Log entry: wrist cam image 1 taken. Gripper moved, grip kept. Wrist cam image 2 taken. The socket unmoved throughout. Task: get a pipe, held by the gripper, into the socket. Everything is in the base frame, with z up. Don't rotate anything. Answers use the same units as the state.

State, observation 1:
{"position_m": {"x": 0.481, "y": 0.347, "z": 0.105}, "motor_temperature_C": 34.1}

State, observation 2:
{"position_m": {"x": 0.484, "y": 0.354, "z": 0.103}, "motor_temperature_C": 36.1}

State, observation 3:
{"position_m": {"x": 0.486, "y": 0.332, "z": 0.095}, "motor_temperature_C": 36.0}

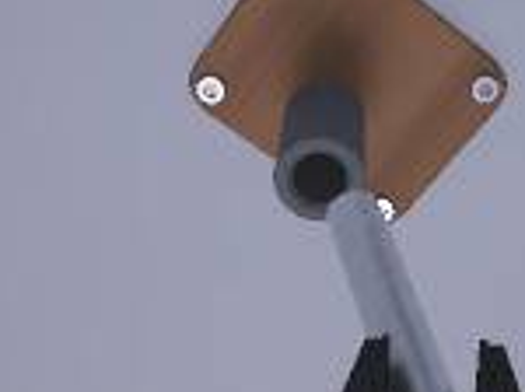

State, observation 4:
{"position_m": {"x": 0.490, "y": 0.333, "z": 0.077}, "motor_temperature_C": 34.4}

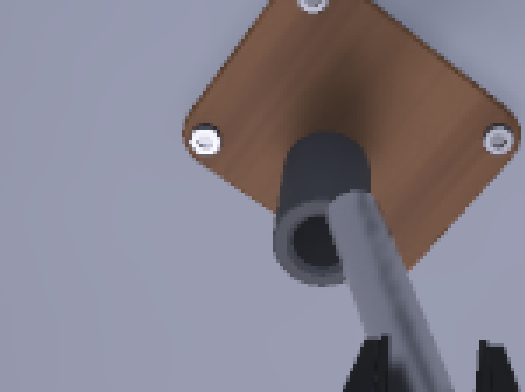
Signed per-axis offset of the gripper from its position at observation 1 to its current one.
{"x": 0.009, "y": -0.014, "z": -0.028}
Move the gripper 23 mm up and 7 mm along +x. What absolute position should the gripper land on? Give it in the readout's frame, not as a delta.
{"x": 0.497, "y": 0.333, "z": 0.100}
